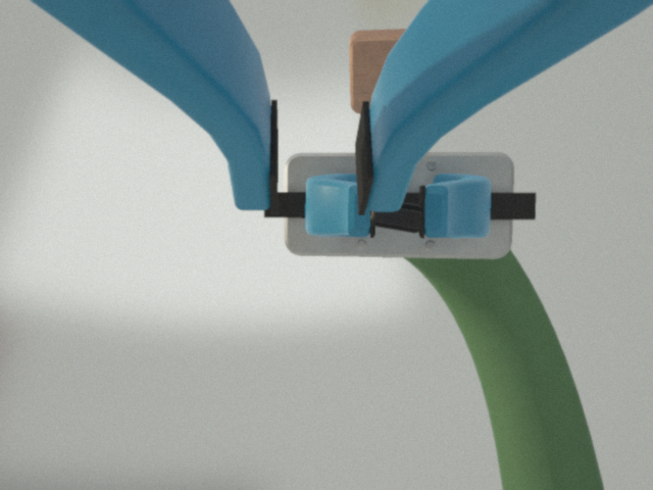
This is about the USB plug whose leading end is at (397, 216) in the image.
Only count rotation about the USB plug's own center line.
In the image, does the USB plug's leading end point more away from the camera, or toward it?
Toward

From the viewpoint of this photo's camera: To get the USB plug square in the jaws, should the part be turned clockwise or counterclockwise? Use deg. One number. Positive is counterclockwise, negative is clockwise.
9.0

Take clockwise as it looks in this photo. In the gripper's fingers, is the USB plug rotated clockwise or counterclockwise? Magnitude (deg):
9.0° clockwise

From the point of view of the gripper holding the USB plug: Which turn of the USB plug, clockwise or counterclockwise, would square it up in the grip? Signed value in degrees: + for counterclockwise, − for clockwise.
-9.0
